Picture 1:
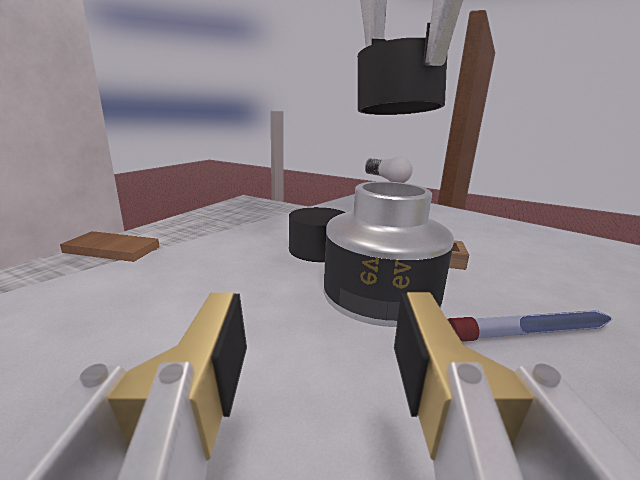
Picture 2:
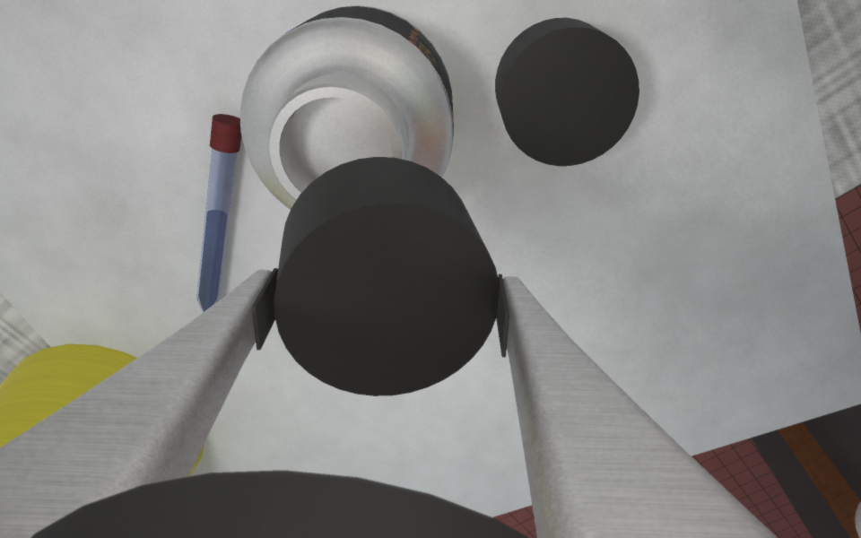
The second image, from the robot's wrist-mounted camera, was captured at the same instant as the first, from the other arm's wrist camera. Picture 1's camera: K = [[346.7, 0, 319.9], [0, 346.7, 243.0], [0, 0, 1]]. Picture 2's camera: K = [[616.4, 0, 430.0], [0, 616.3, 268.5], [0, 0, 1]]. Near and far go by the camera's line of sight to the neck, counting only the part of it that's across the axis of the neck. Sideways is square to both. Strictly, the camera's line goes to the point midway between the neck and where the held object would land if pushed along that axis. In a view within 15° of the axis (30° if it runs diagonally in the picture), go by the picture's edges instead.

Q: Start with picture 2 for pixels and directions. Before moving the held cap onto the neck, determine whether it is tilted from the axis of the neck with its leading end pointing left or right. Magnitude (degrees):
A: left, 9°
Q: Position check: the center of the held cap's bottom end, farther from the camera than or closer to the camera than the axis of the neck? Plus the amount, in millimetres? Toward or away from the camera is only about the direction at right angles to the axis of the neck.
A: farther, 4.3 mm
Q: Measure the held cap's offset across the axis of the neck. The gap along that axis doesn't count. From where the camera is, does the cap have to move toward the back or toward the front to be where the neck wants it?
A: front
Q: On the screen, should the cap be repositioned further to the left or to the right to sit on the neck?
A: It should be repositioned further to the left.
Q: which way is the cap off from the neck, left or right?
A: right
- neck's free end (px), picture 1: [393, 188]
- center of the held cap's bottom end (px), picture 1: [400, 108]
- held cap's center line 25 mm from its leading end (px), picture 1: [401, 61]
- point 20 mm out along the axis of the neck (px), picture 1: [397, 152]
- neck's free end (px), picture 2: [335, 154]
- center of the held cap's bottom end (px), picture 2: [379, 247]
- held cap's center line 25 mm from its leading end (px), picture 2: [388, 298]
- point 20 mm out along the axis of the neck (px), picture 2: [324, 176]
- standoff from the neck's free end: 41.9 mm
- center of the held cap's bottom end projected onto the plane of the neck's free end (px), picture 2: [392, 189]
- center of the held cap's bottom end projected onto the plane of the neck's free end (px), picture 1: [391, 181]
